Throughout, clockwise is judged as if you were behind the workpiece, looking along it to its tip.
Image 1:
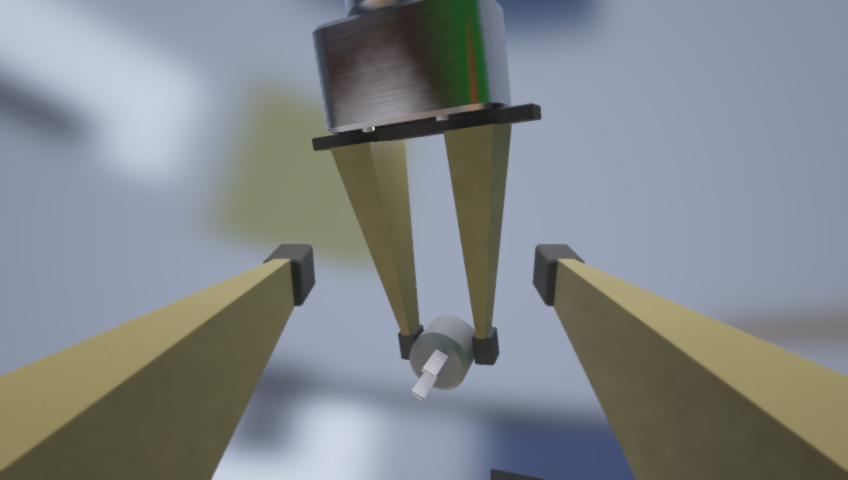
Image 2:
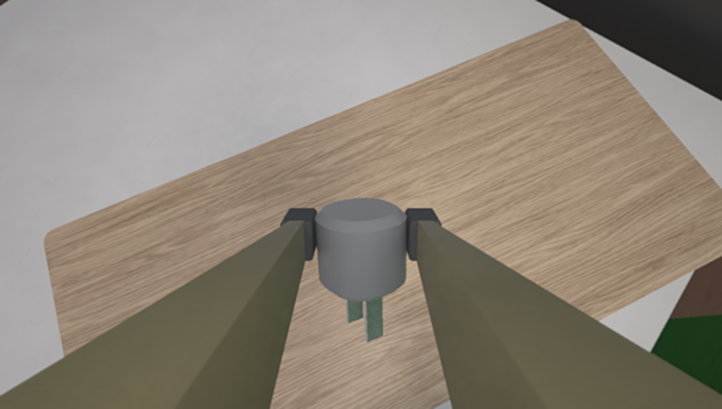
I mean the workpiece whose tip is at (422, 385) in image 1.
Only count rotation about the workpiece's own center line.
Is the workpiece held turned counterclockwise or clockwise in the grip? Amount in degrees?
31 degrees counterclockwise
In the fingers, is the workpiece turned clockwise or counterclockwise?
Counterclockwise
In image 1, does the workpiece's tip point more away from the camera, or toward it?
Toward
